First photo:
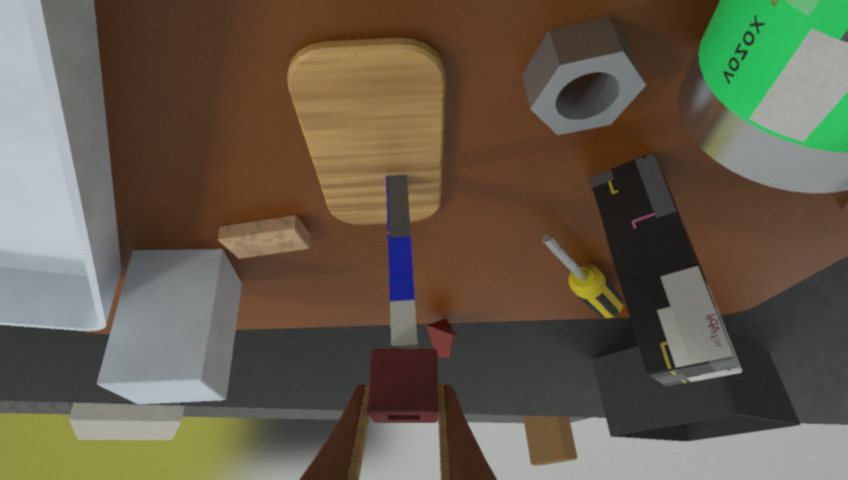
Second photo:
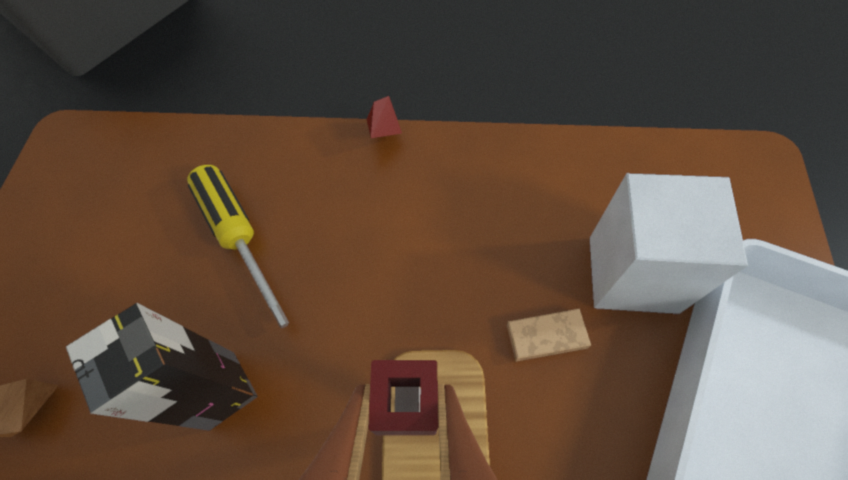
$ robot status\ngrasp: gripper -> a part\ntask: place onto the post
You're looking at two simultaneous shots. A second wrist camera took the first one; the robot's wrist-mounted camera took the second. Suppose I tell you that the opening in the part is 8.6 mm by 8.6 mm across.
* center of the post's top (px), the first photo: [404, 349]
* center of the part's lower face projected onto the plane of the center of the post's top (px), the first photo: [404, 347]
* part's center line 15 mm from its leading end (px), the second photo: [403, 394]
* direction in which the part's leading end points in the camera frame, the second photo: [0.00, 0.44, 0.90]
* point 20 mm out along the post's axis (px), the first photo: [408, 422]
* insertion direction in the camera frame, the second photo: [0.07, 0.43, 0.90]
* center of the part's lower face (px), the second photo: [405, 402]
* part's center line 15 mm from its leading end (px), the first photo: [404, 413]
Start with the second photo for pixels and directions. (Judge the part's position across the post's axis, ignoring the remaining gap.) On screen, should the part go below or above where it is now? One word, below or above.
above
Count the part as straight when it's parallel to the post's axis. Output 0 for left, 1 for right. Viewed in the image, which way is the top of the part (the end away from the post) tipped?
1
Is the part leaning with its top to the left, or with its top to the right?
Top to the right
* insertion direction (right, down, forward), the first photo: [-0.07, -0.87, 0.50]
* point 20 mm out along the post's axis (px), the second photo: [399, 389]
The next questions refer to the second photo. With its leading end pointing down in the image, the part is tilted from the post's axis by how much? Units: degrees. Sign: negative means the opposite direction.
0.4
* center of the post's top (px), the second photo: [406, 399]
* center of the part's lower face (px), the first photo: [405, 358]
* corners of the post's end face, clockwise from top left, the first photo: [391, 346], [417, 344], [417, 351], [393, 353]
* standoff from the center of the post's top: 2.9 mm
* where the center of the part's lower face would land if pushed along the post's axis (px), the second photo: [406, 403]
